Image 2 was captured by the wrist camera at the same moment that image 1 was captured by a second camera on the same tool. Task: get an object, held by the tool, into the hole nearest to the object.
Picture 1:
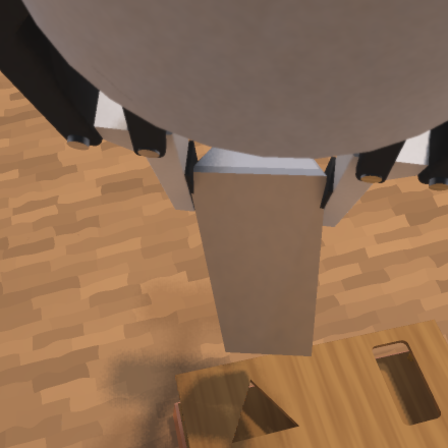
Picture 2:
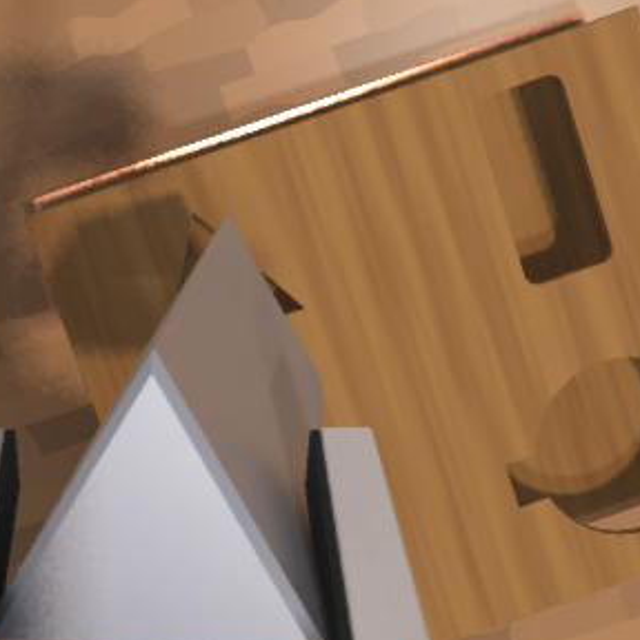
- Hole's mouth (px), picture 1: [260, 415]
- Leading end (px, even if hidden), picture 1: [269, 333]
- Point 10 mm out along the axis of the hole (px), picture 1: [262, 408]
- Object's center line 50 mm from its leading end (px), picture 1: [266, 270]
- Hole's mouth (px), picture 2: [221, 292]
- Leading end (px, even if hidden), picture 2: [226, 321]
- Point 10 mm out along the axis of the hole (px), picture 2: [223, 298]
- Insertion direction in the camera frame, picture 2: [-0.06, -0.12, 0.99]
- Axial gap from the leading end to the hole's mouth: 80.1 mm
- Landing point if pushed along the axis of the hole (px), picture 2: [210, 268]
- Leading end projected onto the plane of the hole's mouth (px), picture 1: [256, 404]

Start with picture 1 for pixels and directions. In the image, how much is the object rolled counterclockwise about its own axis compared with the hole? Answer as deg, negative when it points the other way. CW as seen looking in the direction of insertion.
-20

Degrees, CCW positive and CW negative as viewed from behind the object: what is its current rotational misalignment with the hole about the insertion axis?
-20°

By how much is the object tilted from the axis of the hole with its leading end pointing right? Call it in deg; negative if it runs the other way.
6

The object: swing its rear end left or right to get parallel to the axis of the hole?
Right

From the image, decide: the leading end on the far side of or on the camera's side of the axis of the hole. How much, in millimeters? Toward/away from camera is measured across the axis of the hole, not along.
Far side, 6.0 mm

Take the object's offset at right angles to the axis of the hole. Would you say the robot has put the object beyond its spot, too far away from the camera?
Yes

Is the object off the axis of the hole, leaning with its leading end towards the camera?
No

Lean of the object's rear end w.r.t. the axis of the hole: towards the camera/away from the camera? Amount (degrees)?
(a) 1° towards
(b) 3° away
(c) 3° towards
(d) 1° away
c
